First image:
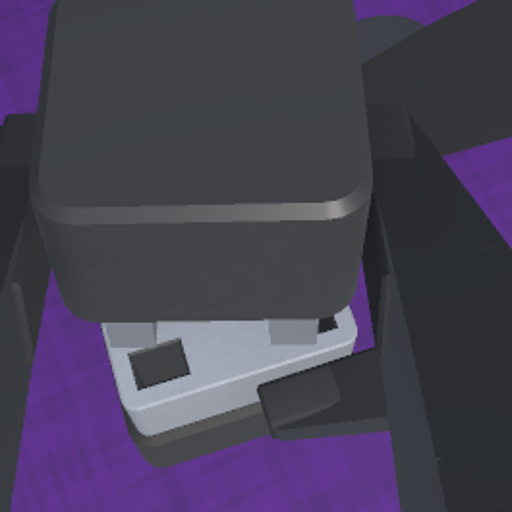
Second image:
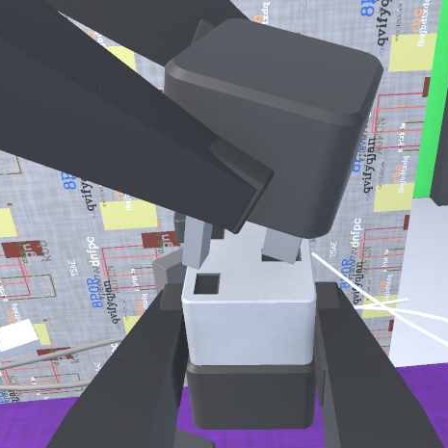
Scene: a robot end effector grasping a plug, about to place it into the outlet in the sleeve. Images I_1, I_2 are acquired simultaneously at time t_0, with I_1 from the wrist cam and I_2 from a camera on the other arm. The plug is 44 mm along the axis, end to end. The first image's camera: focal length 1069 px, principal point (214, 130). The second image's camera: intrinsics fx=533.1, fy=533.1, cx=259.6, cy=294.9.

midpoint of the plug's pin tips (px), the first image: (213, 274)
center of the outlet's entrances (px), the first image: (213, 279)
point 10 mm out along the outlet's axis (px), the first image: (210, 257)
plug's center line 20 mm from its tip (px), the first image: (208, 198)
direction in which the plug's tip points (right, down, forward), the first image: [0.03, 0.60, 0.80]
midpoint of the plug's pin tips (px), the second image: (249, 246)
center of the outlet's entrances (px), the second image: (250, 255)
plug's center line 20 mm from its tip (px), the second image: (263, 173)
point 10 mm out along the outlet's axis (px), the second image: (248, 219)
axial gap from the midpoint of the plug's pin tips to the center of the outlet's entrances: 2.5 mm
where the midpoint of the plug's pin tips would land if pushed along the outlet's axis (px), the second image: (250, 255)
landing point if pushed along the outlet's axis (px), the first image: (213, 279)
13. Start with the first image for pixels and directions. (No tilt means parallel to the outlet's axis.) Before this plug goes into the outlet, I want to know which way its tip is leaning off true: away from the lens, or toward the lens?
Toward the lens
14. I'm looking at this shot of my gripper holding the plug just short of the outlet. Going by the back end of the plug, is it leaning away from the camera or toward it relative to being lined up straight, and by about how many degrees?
Away from the camera, 10.8°
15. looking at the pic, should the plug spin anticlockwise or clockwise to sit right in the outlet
anticlockwise
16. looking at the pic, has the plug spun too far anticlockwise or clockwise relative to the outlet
clockwise
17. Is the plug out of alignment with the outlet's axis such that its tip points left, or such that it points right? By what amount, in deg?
1.9 degrees left
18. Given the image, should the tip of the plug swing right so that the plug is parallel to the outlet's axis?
yes
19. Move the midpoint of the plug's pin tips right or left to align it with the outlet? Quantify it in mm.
0.0 mm
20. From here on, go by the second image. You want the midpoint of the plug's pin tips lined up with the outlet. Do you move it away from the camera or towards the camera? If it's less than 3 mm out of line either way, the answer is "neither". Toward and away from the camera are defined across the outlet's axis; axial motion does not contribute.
neither
